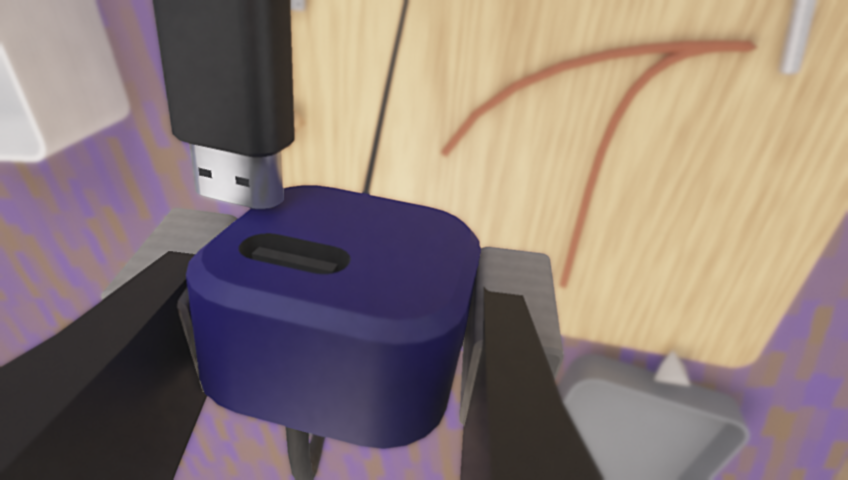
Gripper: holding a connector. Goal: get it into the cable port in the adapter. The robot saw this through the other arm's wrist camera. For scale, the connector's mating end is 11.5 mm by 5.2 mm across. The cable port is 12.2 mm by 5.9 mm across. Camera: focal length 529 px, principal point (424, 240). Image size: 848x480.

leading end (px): (239, 195)
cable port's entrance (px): (294, 252)
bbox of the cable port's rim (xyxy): [239, 233, 350, 274]
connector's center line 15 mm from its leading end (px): (228, 72)
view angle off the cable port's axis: 58°
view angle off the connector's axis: 66°
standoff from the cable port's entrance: 1 mm
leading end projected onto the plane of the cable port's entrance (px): (239, 200)
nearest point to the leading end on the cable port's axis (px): (294, 246)
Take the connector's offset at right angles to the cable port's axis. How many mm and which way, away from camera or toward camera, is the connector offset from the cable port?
13 mm away from the camera.
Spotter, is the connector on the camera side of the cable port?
No
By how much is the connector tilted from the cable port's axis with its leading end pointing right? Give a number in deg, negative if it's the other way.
1
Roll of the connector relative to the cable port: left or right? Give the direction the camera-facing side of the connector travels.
left
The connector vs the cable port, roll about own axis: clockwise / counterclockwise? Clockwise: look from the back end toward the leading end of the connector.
clockwise
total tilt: 2°
